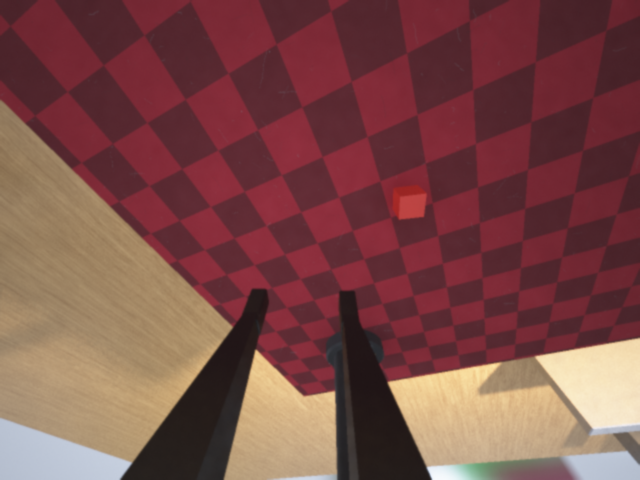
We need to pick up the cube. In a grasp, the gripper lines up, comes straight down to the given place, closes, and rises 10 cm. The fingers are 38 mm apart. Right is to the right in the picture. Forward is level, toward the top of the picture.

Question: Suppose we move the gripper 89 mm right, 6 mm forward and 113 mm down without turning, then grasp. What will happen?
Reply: It's held firmly, and lifts cleanly.

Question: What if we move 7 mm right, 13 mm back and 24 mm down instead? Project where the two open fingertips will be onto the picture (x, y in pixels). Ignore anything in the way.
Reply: [289, 282] and [346, 283]

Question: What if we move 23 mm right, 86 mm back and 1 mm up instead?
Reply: [313, 377] and [364, 379]

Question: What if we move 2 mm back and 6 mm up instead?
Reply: [266, 306] and [339, 307]

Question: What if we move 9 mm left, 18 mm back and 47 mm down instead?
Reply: [273, 265] and [323, 266]

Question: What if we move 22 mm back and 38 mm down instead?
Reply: [283, 278] and [334, 279]

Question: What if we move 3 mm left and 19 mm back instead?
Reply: [267, 318] and [332, 319]

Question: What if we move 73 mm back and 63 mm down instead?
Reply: [292, 299] and [331, 300]
